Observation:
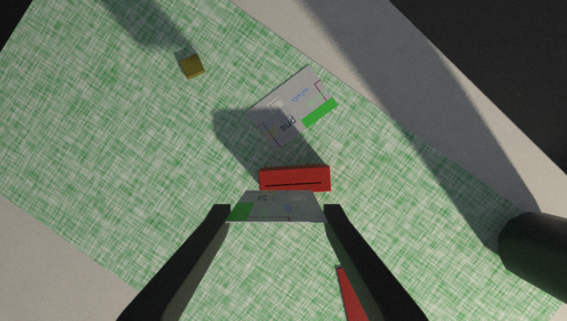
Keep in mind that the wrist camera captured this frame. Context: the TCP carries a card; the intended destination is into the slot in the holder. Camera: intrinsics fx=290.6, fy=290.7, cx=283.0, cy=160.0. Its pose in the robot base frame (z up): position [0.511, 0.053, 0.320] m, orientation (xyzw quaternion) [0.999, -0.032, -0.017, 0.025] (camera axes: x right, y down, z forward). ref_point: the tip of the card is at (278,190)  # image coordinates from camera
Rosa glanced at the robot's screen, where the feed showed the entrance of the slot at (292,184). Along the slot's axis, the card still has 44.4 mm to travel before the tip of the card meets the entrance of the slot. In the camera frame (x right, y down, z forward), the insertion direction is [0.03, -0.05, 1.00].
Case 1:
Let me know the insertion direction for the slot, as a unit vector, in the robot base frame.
[0.00, 0.00, -1.00]

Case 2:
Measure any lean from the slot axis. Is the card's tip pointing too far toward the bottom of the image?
No

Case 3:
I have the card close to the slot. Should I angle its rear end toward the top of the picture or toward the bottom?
Top

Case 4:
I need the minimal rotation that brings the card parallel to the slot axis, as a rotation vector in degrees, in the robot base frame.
[-2, -2, 0]

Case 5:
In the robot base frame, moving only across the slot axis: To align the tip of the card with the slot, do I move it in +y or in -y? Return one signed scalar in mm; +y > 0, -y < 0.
-1

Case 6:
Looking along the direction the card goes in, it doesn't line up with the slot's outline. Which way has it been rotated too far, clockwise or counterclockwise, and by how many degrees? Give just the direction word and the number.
clockwise 4

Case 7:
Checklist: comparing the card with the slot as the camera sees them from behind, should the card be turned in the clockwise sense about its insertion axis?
No

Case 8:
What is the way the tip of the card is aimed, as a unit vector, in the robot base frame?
[-0.03, 0.04, -1.00]

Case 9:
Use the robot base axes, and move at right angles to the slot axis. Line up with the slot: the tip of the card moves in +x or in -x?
+x

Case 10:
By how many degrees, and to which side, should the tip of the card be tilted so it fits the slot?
2° to the right

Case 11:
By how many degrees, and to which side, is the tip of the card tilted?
2° to the left

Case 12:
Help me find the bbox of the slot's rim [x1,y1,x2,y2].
[265, 181, 319, 186]

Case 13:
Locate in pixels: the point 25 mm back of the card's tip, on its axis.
(278,197)

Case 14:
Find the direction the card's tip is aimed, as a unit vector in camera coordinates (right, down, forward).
[0.00, -0.09, 1.00]

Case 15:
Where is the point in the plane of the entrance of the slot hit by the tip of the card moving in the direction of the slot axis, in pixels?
(281,183)

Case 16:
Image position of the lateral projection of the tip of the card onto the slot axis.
(292,191)
